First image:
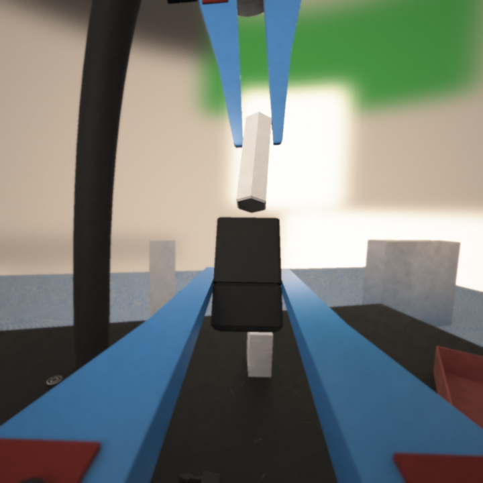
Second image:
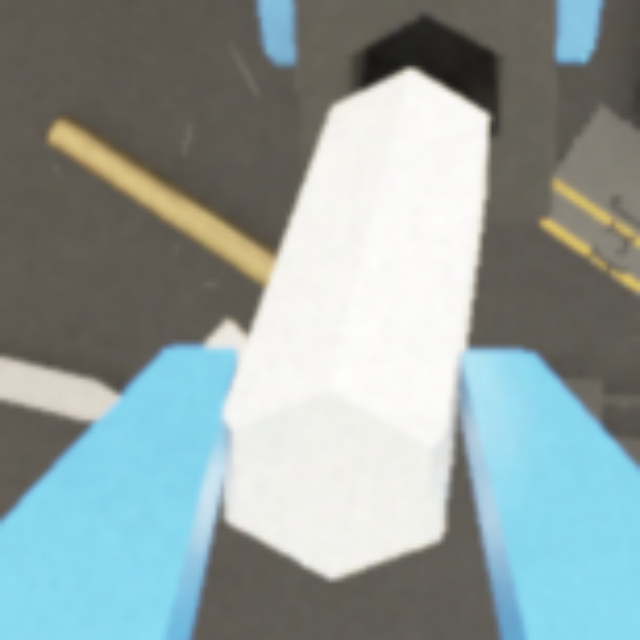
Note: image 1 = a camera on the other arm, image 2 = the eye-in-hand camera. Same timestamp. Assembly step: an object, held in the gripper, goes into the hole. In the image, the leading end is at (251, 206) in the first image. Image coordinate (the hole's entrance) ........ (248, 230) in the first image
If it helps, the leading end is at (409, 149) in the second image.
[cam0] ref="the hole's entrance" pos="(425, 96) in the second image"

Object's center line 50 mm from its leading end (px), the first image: (257, 135)
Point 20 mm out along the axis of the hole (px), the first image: (248, 197)
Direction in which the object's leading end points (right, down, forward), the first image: [-0.09, 0.93, -0.36]
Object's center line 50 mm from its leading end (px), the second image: (349, 405)
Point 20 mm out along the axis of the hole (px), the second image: (422, 166)
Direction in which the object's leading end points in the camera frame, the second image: [0.15, -0.44, 0.89]
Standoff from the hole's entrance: 14.8 mm
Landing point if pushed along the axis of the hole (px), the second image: (412, 98)
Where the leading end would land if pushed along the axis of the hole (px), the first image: (250, 230)
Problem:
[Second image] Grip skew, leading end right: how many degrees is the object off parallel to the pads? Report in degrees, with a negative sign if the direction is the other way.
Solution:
7
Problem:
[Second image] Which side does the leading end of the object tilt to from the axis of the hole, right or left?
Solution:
Right
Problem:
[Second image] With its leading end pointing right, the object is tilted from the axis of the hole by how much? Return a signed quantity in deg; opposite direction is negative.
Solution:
4
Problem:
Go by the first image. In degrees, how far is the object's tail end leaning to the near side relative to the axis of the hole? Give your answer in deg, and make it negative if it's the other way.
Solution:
-1
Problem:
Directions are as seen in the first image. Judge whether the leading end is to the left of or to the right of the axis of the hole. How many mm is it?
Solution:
Right, 1.4 mm
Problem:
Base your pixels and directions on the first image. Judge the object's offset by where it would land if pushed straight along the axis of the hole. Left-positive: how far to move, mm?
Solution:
1.4 mm
